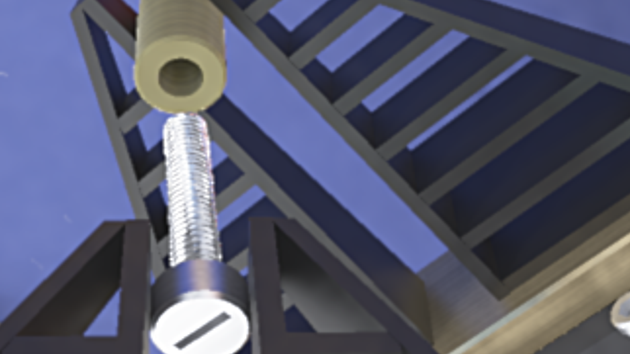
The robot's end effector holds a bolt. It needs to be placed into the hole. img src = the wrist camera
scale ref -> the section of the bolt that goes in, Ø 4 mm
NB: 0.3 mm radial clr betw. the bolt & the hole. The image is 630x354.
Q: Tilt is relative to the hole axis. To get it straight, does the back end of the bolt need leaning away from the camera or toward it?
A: Toward the camera
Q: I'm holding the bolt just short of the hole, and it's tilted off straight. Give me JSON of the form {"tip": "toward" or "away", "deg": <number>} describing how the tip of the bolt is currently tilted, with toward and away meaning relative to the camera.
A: {"tip": "toward", "deg": 4}
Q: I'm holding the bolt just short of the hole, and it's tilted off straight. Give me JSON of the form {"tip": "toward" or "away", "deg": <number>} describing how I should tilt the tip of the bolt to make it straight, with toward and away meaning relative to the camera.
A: {"tip": "away", "deg": 4}
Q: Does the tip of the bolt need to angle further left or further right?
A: Further right
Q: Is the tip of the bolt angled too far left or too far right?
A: Too far left
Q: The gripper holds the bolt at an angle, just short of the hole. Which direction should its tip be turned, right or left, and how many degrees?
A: Right, 3 degrees
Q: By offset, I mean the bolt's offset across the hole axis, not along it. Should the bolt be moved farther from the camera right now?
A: Yes
